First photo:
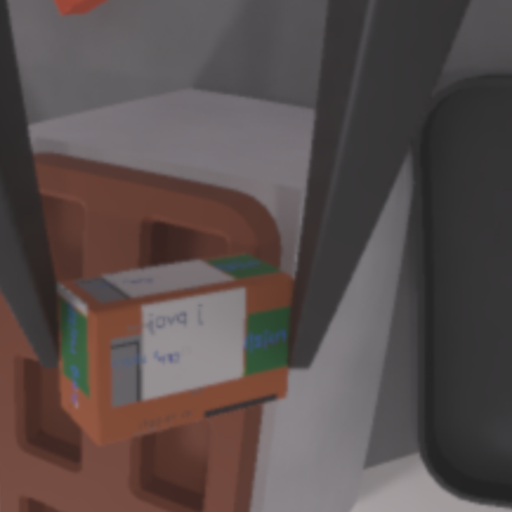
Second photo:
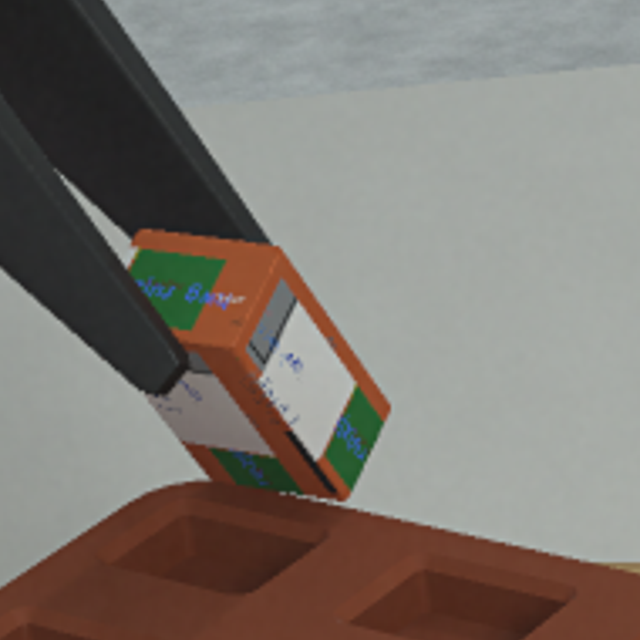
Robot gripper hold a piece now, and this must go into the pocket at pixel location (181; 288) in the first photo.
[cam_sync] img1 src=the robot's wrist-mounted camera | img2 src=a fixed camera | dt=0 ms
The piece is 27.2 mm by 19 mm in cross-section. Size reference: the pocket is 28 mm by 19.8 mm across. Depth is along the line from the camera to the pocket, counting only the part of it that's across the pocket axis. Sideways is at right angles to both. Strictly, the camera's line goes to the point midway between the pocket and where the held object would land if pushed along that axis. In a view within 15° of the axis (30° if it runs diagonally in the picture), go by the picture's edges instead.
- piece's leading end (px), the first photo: [265, 324]
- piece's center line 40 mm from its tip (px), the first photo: [91, 360]
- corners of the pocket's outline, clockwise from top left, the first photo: [147, 221], [224, 239], [214, 354], [142, 332]
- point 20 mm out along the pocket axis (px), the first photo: [133, 316]
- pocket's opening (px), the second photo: [211, 545]
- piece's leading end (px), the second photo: [300, 442]
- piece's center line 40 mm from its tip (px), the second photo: [193, 298]
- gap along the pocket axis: 6.6 mm
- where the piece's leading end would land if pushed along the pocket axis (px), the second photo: [305, 479]
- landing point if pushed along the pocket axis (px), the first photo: [278, 314]
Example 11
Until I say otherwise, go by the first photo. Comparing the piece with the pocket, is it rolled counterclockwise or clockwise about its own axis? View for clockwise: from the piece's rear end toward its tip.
counterclockwise
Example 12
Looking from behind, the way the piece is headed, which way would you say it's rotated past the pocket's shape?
Counterclockwise.
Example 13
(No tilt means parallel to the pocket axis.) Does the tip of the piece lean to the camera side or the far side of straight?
It leans to the camera side, by 24°.
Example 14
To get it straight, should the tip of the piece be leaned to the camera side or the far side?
Lean it 24° to the far side.
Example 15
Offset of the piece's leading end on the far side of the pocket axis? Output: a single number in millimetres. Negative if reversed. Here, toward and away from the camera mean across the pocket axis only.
-17.6
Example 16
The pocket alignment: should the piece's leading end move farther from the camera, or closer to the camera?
farther
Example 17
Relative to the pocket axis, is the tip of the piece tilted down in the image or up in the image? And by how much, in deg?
down, 20°
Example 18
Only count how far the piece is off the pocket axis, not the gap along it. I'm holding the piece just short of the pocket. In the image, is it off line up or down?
down
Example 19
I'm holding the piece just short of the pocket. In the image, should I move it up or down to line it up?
up
